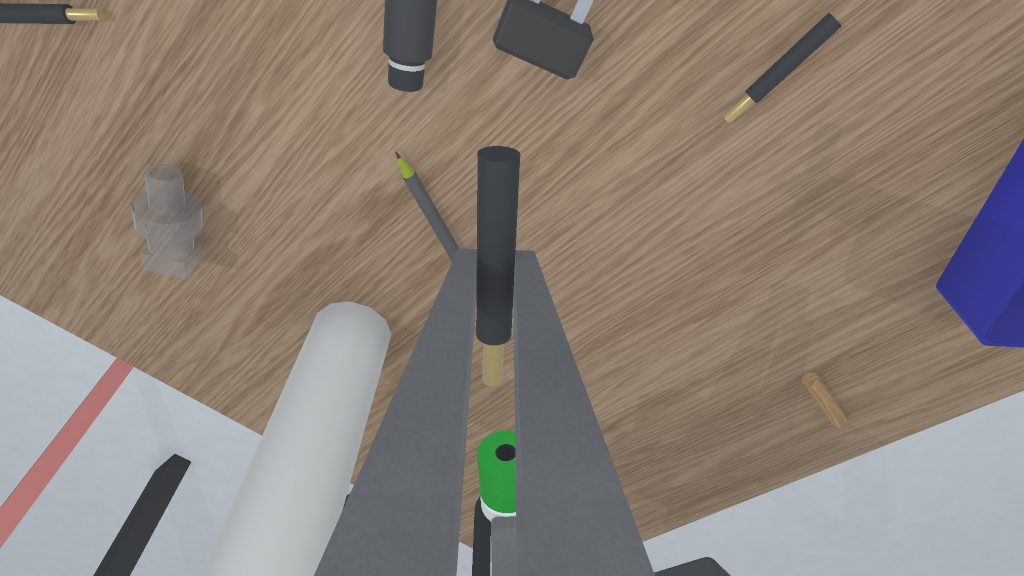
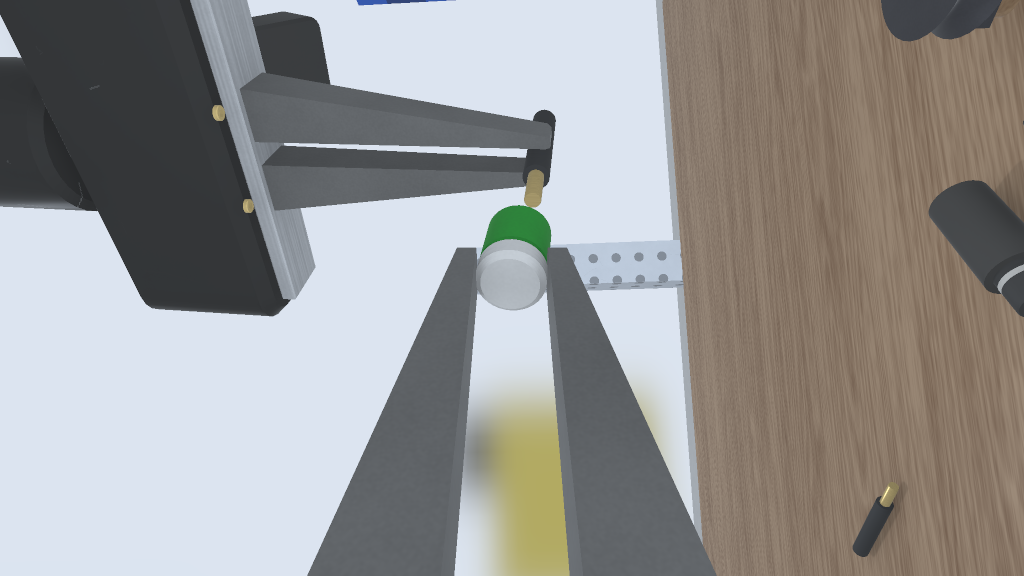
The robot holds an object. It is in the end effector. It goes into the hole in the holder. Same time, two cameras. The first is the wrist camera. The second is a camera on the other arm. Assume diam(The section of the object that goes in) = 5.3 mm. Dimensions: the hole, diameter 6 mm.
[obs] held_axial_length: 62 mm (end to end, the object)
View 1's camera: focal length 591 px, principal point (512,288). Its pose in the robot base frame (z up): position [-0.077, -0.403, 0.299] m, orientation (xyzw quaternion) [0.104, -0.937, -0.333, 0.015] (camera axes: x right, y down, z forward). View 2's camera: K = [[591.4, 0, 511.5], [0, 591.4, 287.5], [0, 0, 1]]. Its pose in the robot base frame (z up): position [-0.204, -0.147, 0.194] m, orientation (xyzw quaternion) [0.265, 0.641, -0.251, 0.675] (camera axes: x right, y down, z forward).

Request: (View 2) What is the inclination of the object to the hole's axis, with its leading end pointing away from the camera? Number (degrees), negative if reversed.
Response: 4
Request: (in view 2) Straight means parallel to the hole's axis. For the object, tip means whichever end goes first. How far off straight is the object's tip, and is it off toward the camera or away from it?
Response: 4°, away from the camera
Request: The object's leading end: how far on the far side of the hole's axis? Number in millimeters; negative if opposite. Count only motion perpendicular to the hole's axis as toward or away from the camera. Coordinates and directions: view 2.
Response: 2.5
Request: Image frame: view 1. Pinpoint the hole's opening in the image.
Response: (506,452)
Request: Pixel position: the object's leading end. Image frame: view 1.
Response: (492,380)
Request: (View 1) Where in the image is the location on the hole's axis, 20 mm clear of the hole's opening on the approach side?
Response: (503,401)
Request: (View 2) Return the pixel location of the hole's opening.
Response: (519,234)
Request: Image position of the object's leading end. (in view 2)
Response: (532,200)
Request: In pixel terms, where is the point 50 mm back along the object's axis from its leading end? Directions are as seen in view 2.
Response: (542,133)
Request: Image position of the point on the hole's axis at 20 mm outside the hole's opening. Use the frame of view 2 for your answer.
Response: (525,200)
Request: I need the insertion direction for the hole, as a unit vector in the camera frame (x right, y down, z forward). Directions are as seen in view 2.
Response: [-0.10, 0.56, -0.83]
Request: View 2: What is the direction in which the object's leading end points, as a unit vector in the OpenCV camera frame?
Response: [-0.10, 0.61, -0.79]
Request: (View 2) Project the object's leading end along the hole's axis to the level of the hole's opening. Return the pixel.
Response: (525,243)
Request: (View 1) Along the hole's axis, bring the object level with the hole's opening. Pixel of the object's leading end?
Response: (496,448)
